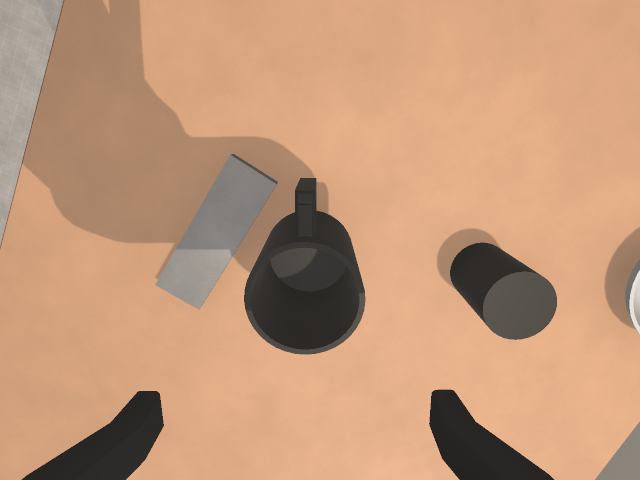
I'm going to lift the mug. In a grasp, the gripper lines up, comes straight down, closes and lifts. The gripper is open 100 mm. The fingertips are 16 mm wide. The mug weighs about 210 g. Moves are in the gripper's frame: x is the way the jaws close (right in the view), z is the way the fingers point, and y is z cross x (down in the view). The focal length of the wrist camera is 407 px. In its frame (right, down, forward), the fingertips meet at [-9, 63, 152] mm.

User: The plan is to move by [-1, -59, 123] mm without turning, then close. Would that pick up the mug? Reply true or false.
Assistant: true

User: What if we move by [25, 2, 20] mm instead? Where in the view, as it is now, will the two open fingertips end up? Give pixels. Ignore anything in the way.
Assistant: [239, 381] and [476, 380]

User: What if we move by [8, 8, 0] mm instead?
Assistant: [185, 428] and [450, 427]

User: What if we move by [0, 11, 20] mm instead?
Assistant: [182, 400] and [416, 399]

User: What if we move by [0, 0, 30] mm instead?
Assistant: [187, 365] and [412, 364]

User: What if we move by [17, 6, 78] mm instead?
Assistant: [246, 326] and [424, 326]

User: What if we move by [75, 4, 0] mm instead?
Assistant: [361, 418] and [629, 417]

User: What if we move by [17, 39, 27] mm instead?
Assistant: [229, 443] and [446, 442]
